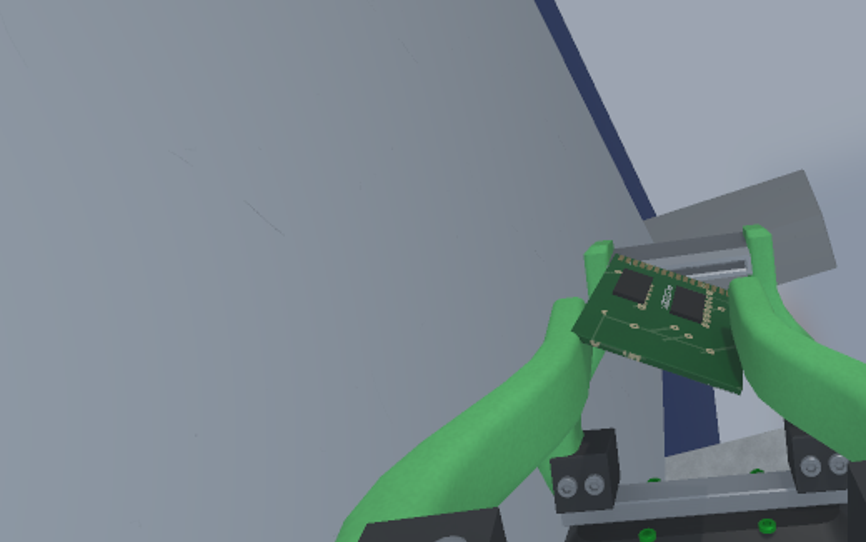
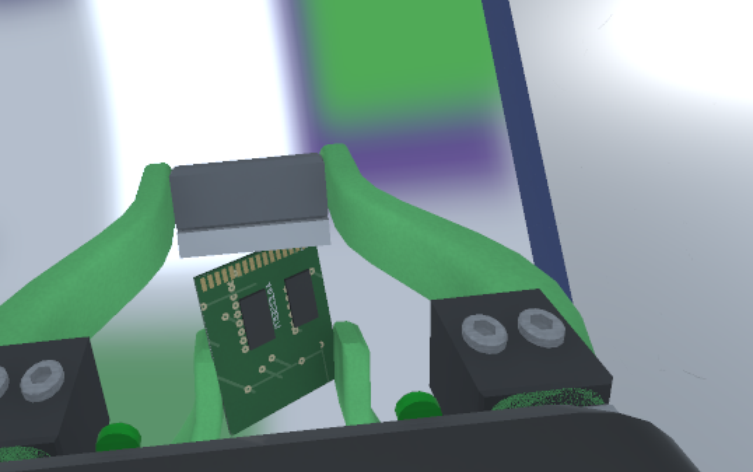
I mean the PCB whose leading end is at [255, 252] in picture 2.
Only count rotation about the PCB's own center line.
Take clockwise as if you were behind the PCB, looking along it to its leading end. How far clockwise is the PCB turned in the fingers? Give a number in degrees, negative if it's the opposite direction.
22.8

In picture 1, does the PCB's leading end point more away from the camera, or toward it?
away
